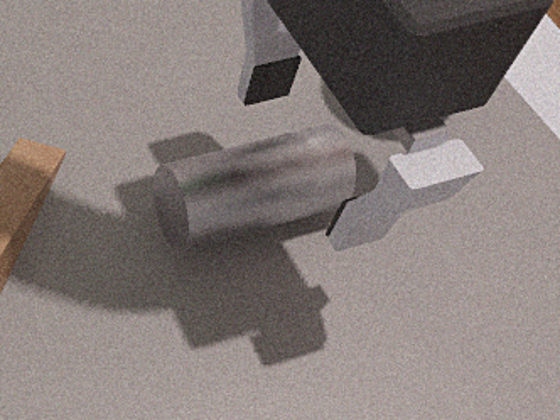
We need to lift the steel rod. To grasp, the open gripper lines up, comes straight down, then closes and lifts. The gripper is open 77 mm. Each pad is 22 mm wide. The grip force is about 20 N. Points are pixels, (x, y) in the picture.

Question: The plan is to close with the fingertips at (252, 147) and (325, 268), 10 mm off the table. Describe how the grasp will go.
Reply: It's held firmly, and lifts cleanly.
